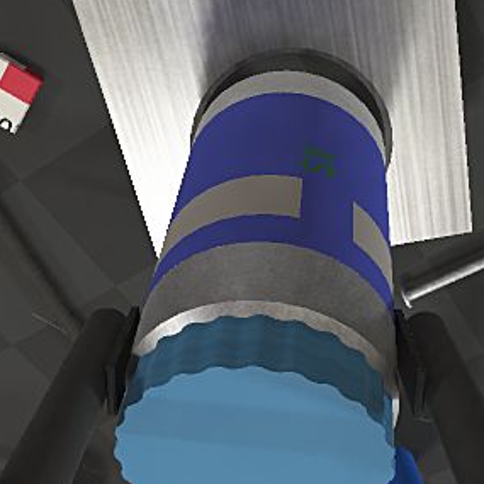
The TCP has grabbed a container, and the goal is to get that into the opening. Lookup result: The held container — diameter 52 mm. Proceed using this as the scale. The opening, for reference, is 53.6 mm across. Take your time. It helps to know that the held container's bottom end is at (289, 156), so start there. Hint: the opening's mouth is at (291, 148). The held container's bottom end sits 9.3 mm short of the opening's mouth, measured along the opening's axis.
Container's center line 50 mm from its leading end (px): (275, 271)
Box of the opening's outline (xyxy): [198, 55, 385, 229]
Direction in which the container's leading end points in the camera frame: [0.07, -0.64, 0.76]
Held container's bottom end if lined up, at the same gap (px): (292, 162)
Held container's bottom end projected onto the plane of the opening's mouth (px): (288, 142)
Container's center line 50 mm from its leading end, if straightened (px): (292, 251)

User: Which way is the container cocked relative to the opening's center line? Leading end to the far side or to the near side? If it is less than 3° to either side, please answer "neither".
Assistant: Near side

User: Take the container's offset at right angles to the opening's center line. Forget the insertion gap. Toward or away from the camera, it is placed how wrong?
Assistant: Too much toward the camera

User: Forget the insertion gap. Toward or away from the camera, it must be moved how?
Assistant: Away from the camera

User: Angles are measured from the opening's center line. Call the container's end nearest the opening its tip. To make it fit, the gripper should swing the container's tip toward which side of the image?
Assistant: Left

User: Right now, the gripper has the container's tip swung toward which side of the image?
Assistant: Right
